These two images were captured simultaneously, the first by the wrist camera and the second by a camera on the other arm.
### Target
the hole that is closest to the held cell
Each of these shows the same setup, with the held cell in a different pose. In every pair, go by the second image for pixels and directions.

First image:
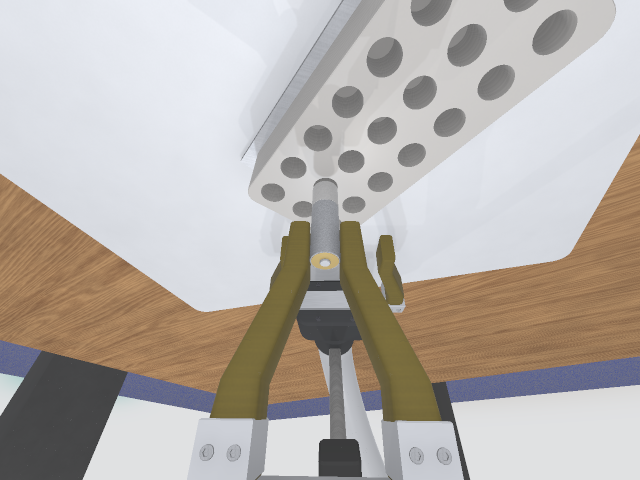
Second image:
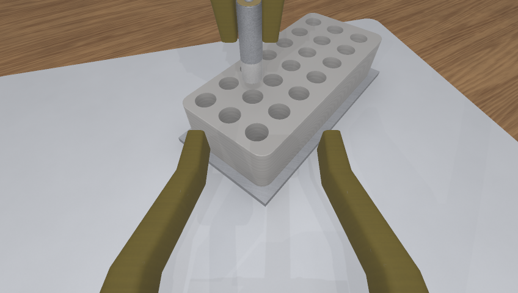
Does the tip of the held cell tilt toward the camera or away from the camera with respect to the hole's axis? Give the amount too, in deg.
0°
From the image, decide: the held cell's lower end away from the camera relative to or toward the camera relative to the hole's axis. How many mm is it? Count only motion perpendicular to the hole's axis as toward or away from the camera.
7.0 mm away
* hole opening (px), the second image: (252, 96)
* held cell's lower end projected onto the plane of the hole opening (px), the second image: (252, 89)
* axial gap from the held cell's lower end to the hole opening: 10.9 mm

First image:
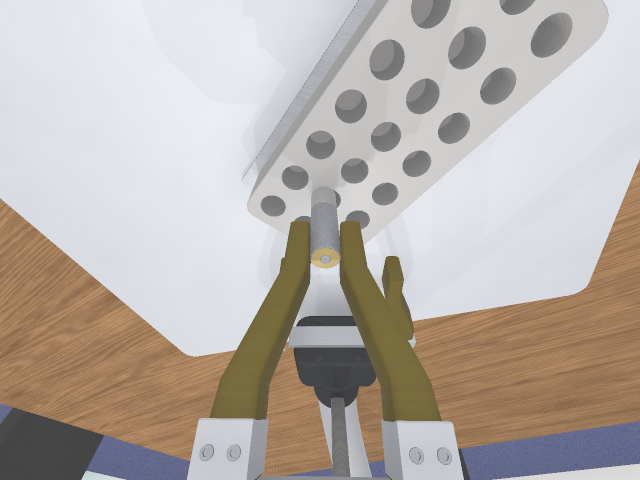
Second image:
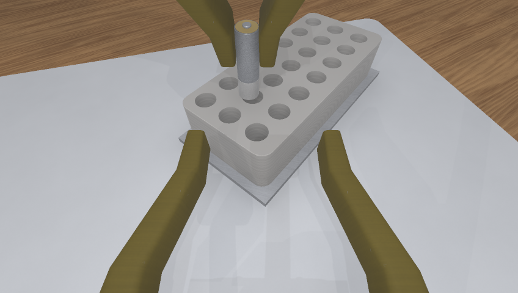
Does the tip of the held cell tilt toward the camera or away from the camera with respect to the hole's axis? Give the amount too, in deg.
3° away
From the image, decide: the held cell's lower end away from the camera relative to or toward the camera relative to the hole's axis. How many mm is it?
3.1 mm away
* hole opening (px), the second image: (252, 96)
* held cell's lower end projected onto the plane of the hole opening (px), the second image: (249, 93)
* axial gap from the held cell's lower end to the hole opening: 0.5 mm
